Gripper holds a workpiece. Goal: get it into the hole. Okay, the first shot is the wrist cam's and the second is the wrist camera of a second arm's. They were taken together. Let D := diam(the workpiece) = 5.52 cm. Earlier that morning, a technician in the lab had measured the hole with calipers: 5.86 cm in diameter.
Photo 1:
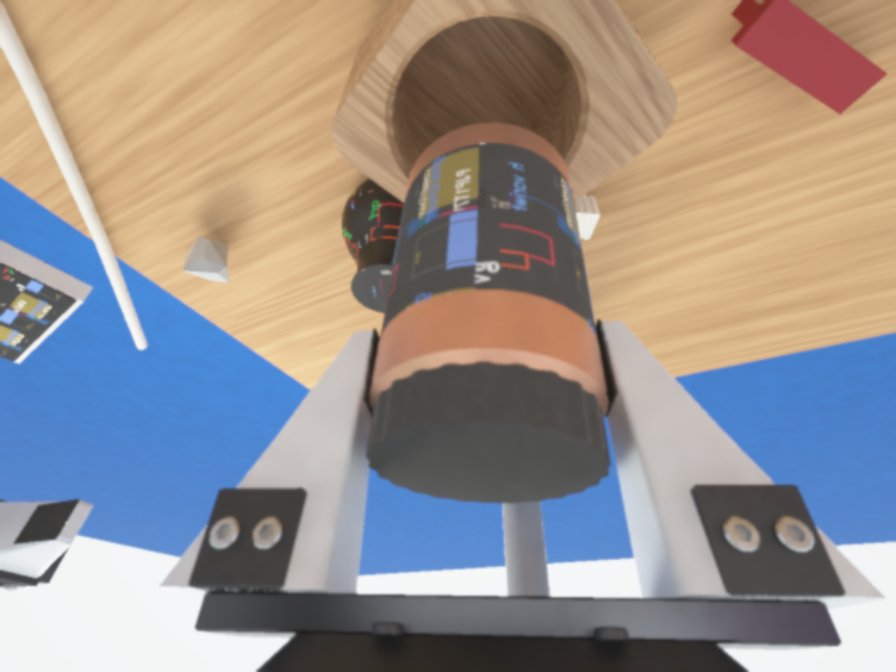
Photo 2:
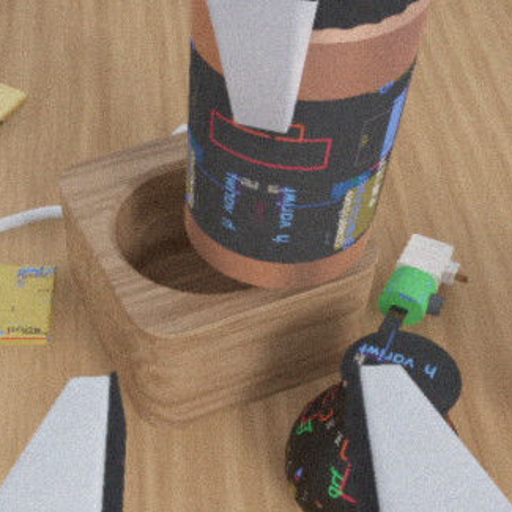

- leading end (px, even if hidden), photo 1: (487, 197)
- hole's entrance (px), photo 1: (485, 128)
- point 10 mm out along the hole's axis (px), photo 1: (486, 146)
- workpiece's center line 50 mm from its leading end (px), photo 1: (486, 311)
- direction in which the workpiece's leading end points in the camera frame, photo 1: [0.06, -0.81, 0.58]
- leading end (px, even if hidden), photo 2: (276, 223)
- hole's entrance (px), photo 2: (207, 221)
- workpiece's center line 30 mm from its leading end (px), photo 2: (287, 145)
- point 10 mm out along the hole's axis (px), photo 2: (208, 196)
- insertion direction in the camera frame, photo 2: [0.02, 0.61, 0.80]
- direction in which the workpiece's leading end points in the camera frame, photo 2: [0.01, 0.57, 0.82]
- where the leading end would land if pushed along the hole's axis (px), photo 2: (274, 236)
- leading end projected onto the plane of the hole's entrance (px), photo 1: (486, 188)

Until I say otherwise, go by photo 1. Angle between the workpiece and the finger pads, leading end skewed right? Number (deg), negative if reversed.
2

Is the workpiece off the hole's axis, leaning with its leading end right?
yes

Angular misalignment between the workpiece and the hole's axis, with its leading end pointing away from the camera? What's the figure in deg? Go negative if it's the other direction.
-1

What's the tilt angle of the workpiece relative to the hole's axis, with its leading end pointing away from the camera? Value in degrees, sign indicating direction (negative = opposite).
-1

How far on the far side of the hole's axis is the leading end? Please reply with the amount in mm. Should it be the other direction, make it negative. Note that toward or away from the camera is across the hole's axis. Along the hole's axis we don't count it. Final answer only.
22
